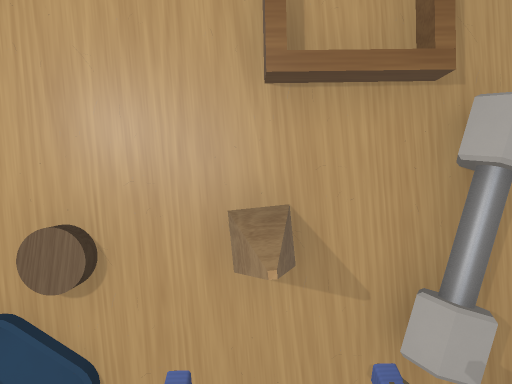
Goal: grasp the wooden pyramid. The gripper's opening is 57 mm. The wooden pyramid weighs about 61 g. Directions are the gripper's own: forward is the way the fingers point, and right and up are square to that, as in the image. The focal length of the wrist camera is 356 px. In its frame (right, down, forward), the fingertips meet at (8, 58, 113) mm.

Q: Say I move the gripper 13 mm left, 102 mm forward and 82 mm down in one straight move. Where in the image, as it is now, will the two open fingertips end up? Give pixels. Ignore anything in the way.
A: (201, 341) and (287, 338)

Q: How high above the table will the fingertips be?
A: 45 mm

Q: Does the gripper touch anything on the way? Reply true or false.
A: false

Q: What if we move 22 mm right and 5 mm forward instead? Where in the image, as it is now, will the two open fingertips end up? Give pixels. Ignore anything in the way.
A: (261, 362) and (432, 356)

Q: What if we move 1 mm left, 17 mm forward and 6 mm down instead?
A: (197, 351) and (352, 346)

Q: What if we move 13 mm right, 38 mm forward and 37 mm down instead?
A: (237, 366) and (362, 362)
